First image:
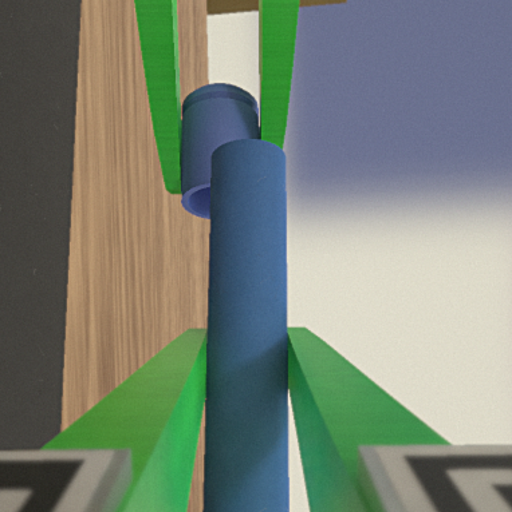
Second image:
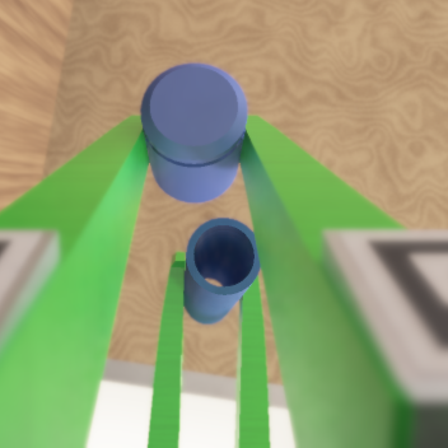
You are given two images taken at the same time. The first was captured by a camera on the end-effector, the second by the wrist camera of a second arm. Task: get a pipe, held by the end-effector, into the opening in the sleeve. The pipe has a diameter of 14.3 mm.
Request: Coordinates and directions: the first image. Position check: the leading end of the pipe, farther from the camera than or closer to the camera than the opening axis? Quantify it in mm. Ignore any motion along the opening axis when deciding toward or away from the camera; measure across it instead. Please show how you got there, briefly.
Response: The first image: tip at [248, 159], opening at [221, 202]
The second image: tip at [224, 255], opening at [194, 160]
Let g be the gap along the axis, d the offset away from the first image's camera, and s the offset to the right in the first image
s ≈ 5.7 mm
In the first image it looks -8.0 mm out along the axis: 0.89 g + 0.46 d - 0.01 s = -8.0
In the second image it looks 17.7 mm out along the axis: 0.35 g - 0.94 d + 0.02 s = 17.7
Solving: g = 0.6 mm, d = -18.5 mm
Answer: Closer, 18.5 mm
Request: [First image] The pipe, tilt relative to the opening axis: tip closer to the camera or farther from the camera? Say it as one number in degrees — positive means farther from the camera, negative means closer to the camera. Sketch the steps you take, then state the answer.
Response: If it were straight, the pipe would be seen about 59° from end-on
It's seen about 60° from end-on
Its tail end leans 60 - 59 = 1° farther from the camera, so its tip points closer to the camera
Answer: -1
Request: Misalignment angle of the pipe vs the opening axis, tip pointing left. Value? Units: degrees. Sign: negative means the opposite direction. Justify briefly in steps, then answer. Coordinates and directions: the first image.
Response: Tip at [248, 159]
50 mm back along its center line: [246, 422]
If it were straight, that would be at [255, 421]
The difference has a component of 8.7 px left
At about 5.88 px/mm, that's 8.7 / 5.88 = 1.5 mm
Its tail end leans asin(1.5 / 50) = 2° that way, so its tip points right
Answer: -2
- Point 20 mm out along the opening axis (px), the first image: [222, 287]
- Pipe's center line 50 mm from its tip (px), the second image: [210, 290]
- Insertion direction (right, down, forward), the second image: [0.00, -0.44, -0.90]
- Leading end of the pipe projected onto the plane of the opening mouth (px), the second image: [224, 254]
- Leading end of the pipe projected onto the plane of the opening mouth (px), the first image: [248, 156]
